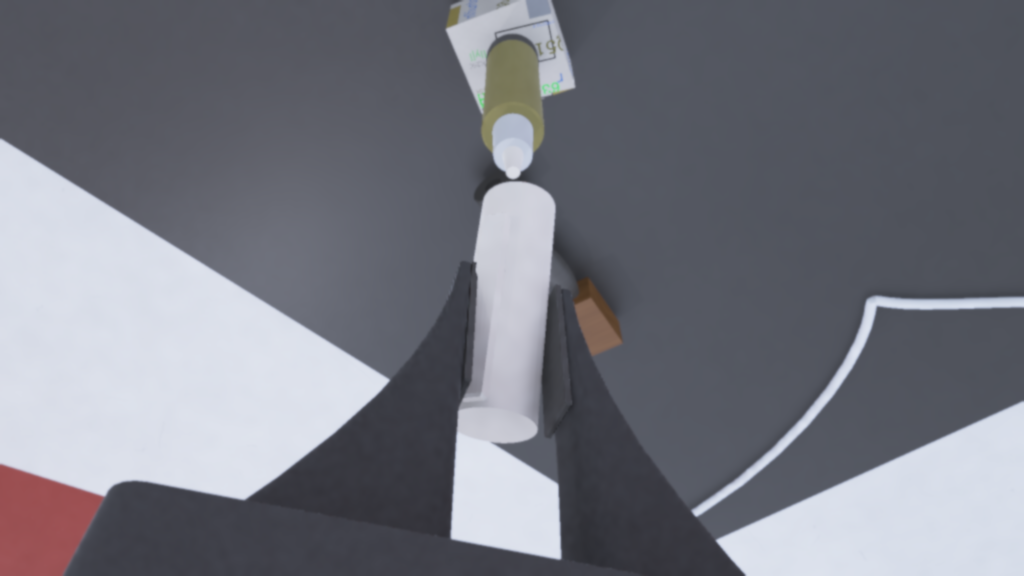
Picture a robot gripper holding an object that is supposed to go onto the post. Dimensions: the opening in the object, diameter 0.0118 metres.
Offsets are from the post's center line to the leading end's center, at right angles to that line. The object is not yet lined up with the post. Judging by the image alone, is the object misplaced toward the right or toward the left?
Toward the right

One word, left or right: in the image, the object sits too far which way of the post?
right

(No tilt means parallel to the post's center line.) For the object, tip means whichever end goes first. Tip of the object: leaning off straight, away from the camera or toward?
Toward

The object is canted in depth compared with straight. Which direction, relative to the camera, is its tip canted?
Toward the camera

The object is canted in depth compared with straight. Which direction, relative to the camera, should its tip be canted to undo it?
Away from the camera

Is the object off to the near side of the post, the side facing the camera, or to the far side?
near

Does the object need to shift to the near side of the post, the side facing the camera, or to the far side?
far

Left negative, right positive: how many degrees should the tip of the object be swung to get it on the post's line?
-6°
